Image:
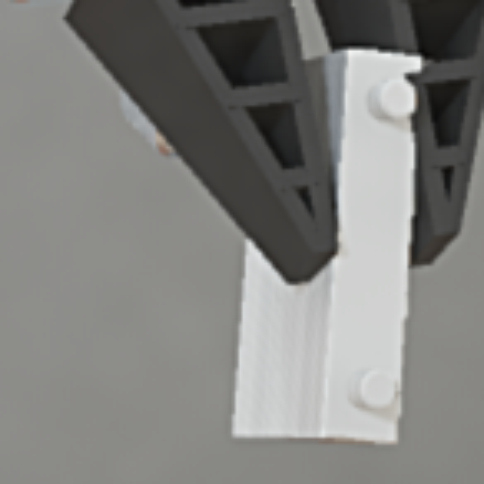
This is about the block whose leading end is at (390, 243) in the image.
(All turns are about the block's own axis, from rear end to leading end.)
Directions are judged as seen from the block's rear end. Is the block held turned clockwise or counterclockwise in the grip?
Counterclockwise
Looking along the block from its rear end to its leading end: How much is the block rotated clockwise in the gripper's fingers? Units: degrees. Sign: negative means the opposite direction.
-13.0
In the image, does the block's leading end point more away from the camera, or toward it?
Toward
